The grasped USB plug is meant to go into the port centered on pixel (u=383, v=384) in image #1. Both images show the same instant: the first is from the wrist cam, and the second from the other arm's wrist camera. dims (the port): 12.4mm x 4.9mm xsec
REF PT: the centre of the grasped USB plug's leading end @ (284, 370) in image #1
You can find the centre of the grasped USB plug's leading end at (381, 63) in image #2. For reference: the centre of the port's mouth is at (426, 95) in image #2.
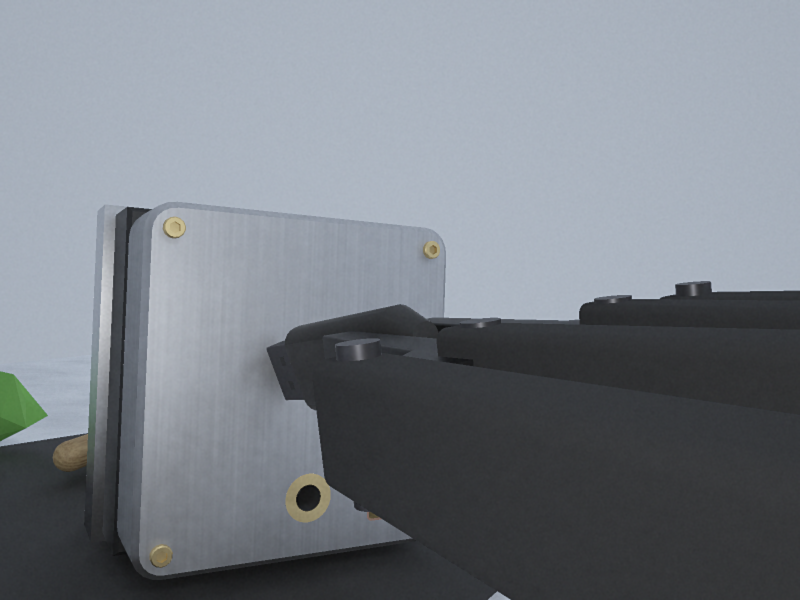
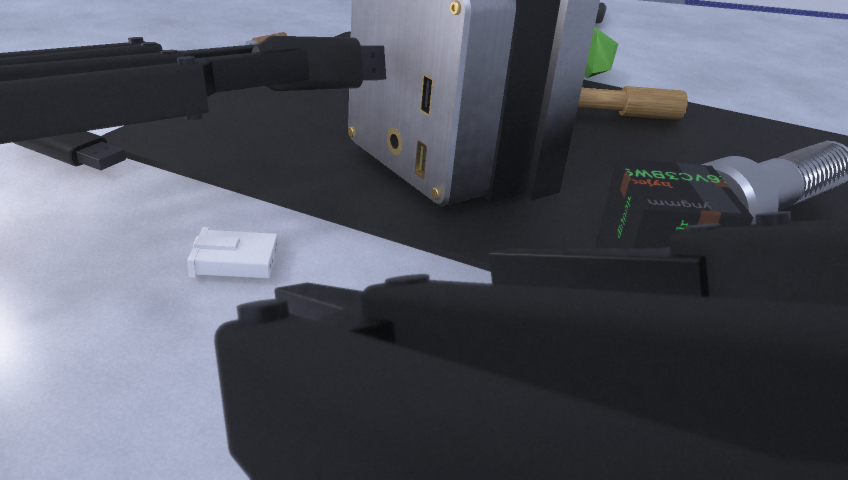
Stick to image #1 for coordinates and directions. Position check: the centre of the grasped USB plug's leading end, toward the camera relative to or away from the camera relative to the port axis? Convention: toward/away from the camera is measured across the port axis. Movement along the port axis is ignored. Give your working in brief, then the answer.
Image #1: tip at (284, 370), port at (383, 384)
Image #2: tip at (381, 63), port at (426, 95)
Let g be the gap along the axis, d the offset away from image #1's camera, and s the offset downward in image #1
s ≈ 2.1 mm
In image #1 it looks -21.3 mm out along the axis: 0.48 g + 0.87 d - 0.01 s = -21.3
In image #2 it looks 14.4 mm out along the axis: 0.83 g - 0.45 d + 0.34 s = 14.4
Solving: g = 2.5 mm, d = -25.8 mm
Final answer: Toward
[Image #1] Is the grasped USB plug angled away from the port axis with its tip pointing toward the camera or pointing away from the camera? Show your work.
If it were straight, the grasped USB plug would be seen about 21° from end-on
It's seen about 26° from end-on
Its back end leans 26 - 21 = 5° away from the camera, so its tip points toward the camera
Final answer: Toward
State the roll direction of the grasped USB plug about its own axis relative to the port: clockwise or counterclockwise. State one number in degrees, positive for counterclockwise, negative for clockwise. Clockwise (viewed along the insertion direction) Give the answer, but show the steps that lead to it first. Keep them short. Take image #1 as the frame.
Across its tip, its midline runs from (274, 344) to (293, 396)
Matched to the port, that would run from (283, 342) to (284, 398)
So it's rolled about 21° counterclockwise
Final answer: 21
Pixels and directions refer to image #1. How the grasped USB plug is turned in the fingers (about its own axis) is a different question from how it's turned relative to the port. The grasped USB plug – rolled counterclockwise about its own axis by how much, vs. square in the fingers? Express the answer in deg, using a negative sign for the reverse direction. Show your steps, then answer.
Across its tip, its midline runs from (274, 344) to (293, 396)
Square in the fingers, that would run from (279, 342) to (288, 398)
So it's rolled about 12° counterclockwise
Final answer: 12
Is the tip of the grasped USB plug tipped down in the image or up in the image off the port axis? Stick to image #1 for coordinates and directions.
Down
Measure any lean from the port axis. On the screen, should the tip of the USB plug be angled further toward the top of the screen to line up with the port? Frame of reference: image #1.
Yes
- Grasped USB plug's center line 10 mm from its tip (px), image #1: (306, 368)
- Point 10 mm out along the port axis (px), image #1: (404, 389)
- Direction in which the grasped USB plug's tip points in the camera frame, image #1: [-0.58, 0.13, 0.81]
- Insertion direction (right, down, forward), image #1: [-0.49, 0.00, 0.87]
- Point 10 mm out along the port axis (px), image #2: (402, 99)
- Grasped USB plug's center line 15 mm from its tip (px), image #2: (348, 63)
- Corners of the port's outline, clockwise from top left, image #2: (424, 75), (432, 80), (429, 114), (421, 109)
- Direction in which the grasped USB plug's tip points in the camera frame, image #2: [0.74, -0.17, 0.65]
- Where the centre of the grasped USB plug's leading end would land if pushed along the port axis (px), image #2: (387, 62)
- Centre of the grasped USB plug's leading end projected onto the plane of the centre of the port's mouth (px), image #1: (279, 369)
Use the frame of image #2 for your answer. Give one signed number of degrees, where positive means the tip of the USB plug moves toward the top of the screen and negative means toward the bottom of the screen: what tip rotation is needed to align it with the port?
5
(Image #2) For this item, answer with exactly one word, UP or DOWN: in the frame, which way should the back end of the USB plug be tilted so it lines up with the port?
DOWN
